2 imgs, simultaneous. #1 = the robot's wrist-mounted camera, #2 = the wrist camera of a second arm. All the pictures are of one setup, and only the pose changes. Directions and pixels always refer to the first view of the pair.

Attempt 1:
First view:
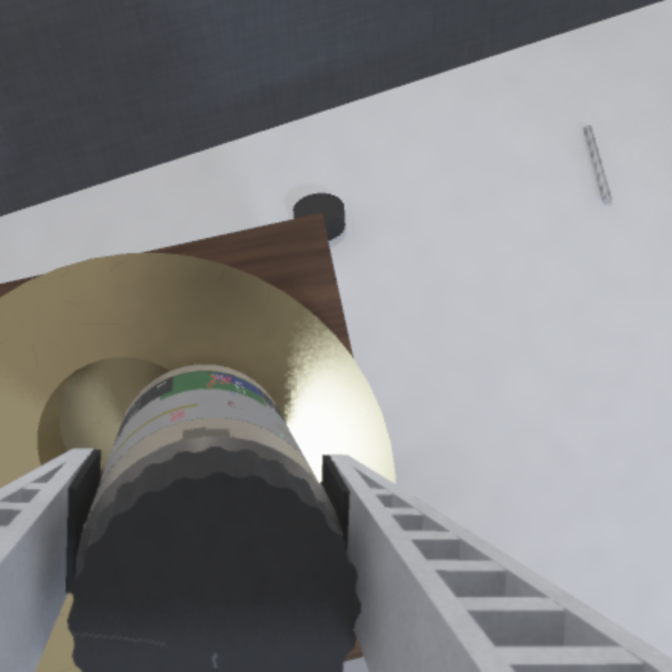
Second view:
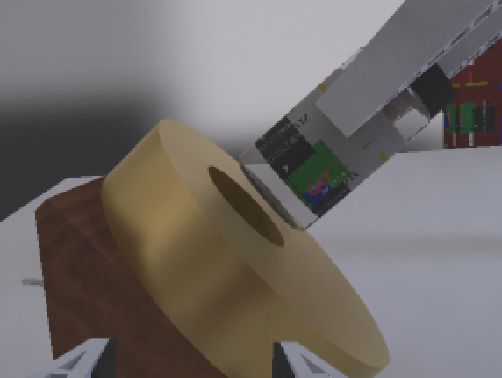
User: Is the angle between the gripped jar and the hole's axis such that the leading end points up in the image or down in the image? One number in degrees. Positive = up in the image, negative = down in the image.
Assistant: 2
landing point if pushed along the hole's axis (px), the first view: (203, 440)
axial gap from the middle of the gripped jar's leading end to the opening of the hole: 5 mm

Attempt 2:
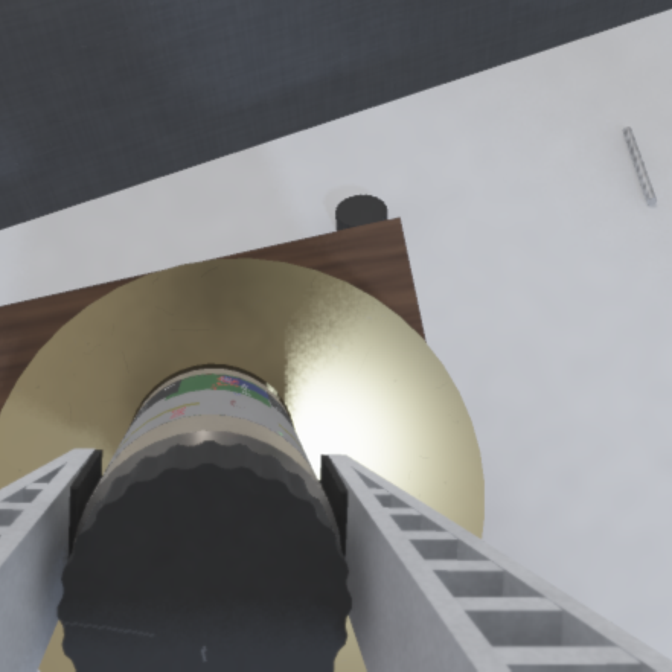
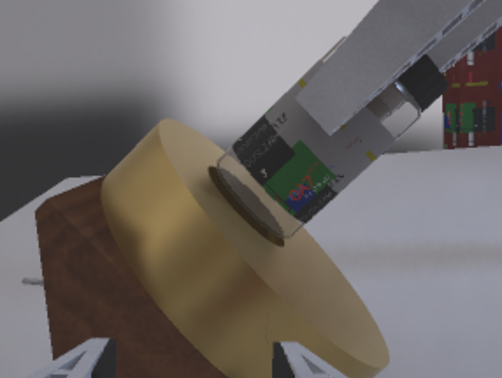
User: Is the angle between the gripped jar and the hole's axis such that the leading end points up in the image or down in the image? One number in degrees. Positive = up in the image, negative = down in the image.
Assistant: 0
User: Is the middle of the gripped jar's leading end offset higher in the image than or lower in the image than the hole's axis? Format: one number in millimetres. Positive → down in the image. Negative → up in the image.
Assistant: 0
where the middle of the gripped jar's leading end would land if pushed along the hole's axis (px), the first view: (212, 447)
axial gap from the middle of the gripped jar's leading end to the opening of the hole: 2 mm

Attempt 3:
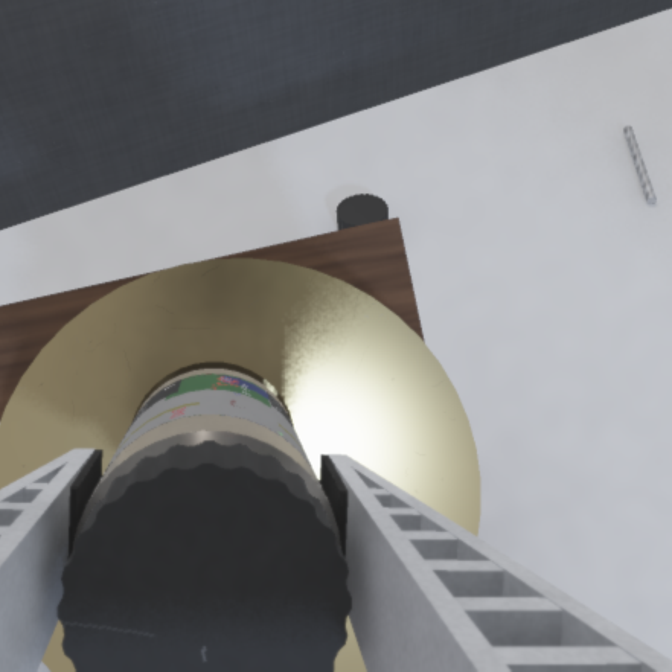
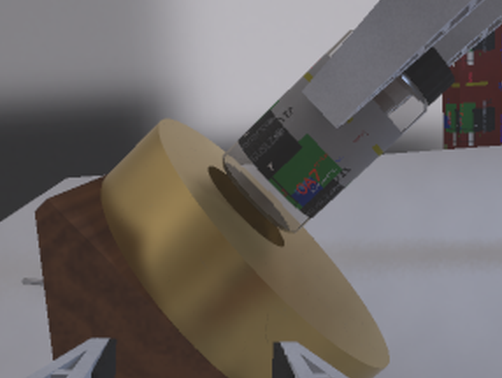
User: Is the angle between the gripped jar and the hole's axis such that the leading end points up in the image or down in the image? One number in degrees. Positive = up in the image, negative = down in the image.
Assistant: 0
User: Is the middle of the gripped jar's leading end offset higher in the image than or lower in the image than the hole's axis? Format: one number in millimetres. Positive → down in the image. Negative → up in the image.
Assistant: 0
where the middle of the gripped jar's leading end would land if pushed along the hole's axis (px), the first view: (213, 444)
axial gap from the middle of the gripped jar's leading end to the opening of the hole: 5 mm
